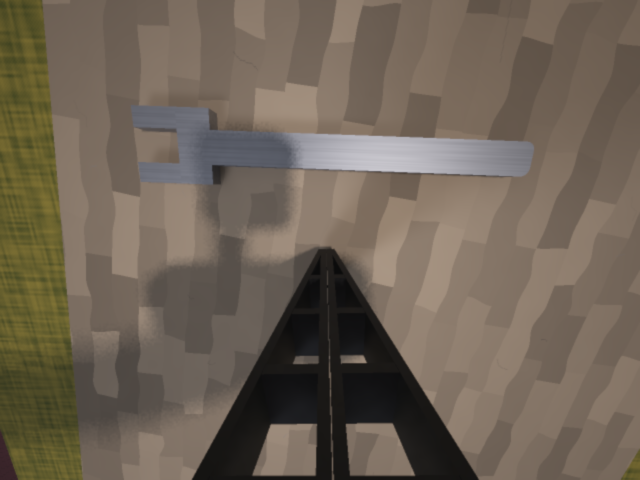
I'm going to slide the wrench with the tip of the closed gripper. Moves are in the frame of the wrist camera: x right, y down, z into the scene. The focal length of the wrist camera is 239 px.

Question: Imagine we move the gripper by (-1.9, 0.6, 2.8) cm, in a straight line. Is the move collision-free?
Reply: No.
